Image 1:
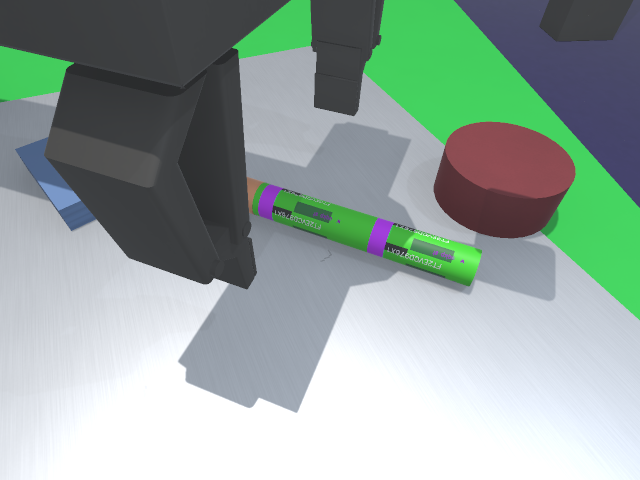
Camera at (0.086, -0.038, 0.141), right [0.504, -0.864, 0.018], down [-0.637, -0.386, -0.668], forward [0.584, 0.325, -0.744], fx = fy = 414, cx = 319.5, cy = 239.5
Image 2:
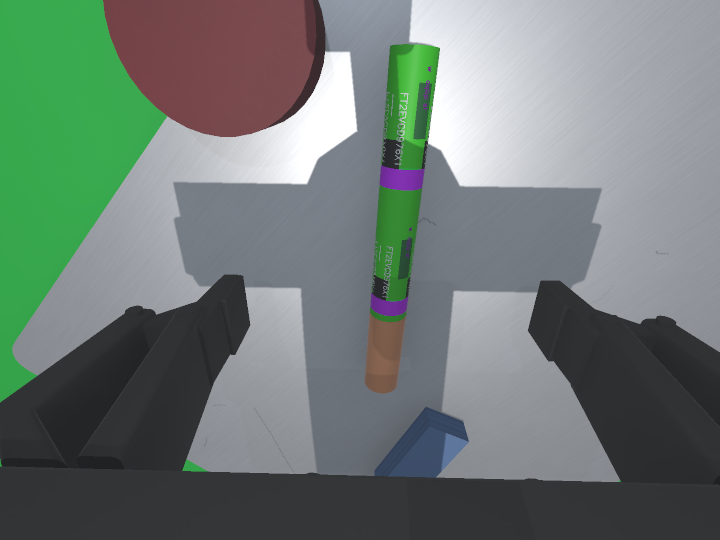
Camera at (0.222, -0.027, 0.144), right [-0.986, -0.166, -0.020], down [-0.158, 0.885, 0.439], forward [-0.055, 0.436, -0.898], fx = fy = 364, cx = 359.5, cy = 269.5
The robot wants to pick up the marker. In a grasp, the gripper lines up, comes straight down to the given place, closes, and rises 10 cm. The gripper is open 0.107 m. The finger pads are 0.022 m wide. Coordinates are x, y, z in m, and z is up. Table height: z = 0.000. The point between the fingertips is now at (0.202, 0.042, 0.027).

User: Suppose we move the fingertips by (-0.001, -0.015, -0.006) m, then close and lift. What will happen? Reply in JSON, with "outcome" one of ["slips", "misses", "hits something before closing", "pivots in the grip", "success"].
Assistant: {"outcome": "misses"}

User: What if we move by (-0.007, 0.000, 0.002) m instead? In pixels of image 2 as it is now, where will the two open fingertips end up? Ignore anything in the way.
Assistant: (263, 306) and (553, 312)

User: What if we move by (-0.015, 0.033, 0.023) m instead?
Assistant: (266, 416) and (564, 423)

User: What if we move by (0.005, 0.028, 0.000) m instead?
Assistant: (233, 356) and (496, 362)
